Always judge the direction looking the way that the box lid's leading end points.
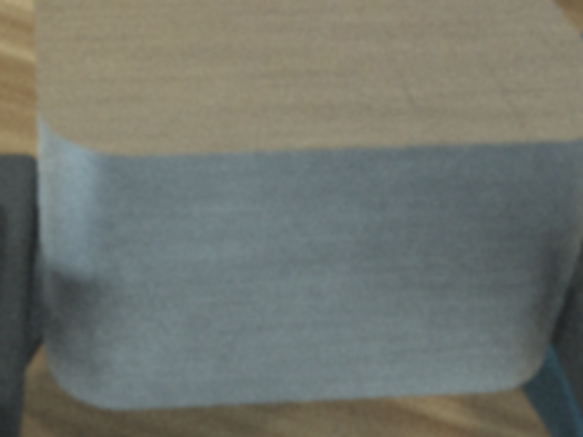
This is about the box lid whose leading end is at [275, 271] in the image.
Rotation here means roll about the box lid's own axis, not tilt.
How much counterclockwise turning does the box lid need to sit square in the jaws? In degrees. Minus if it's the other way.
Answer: -4
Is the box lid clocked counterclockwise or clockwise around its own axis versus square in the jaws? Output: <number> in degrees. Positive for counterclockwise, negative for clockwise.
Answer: 4
